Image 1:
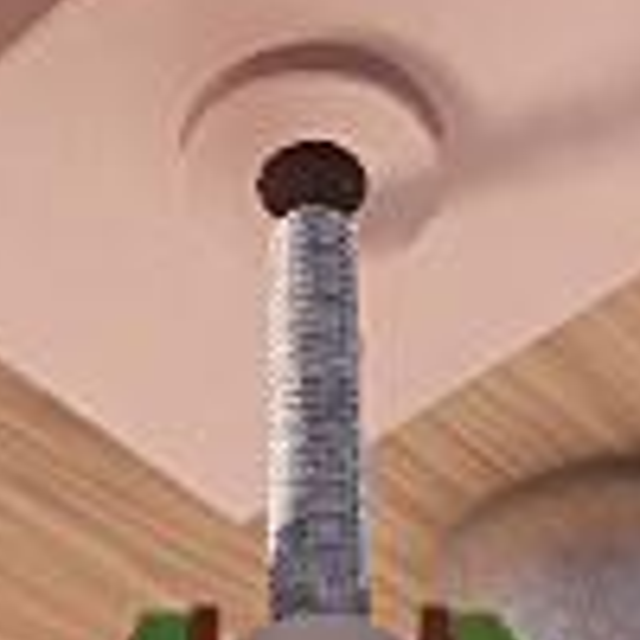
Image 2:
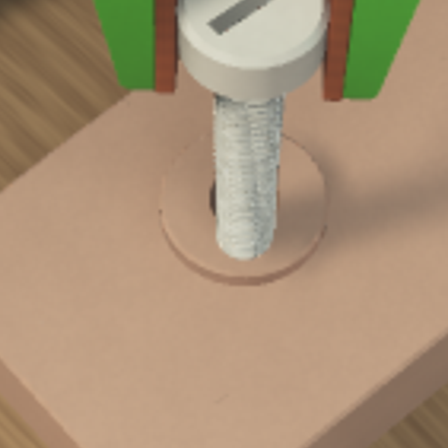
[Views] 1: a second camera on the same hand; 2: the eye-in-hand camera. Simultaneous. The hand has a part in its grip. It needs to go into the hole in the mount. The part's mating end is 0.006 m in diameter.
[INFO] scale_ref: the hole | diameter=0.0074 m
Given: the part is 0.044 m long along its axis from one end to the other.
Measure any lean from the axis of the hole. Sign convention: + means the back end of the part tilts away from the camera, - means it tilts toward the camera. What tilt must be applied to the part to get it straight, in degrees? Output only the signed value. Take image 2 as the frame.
-2.2
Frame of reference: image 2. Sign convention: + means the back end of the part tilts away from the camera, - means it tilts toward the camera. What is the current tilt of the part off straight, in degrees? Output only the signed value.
+2.2
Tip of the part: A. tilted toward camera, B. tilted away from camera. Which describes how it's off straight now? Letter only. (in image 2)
A
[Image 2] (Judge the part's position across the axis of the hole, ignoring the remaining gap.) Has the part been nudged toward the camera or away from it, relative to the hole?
Toward it
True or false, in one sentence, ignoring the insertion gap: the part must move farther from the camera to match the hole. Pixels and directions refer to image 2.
True, it must move farther from the camera.
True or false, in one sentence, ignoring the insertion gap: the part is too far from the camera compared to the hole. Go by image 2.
False, it is not too far from the camera.
